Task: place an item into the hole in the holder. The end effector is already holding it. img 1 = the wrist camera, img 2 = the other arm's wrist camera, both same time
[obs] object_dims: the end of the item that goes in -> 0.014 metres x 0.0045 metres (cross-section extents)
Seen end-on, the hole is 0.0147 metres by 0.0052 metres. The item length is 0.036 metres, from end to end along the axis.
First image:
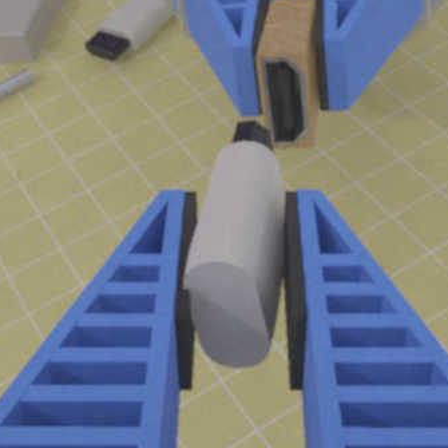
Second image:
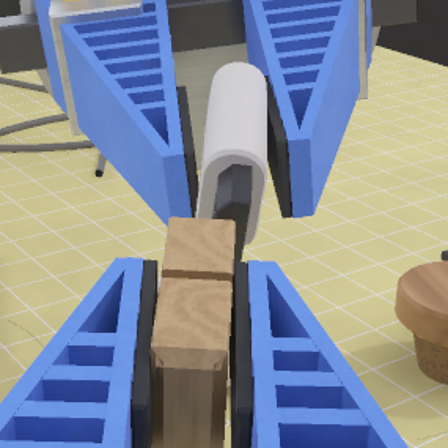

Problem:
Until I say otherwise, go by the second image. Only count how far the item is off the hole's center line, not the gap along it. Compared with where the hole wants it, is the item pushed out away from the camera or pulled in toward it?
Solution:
Pushed out

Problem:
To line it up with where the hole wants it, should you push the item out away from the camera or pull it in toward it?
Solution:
Pull in

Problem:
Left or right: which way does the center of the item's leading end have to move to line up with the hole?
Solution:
left

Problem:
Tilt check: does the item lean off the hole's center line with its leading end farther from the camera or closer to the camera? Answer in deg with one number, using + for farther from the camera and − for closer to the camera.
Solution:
1

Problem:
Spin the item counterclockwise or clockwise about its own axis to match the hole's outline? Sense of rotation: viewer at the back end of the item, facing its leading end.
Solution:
clockwise
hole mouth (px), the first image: (286, 102)
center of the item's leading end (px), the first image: (261, 158)
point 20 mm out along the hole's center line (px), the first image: (273, 171)
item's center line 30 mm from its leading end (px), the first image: (233, 286)
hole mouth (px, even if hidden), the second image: (200, 276)
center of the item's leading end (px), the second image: (227, 242)
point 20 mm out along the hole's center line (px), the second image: (208, 186)
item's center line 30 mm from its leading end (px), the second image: (234, 126)
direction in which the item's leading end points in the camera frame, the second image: [-0.07, 0.60, -0.79]
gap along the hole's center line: 11.5 mm
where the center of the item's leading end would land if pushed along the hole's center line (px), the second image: (224, 297)
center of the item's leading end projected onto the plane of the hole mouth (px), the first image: (269, 121)
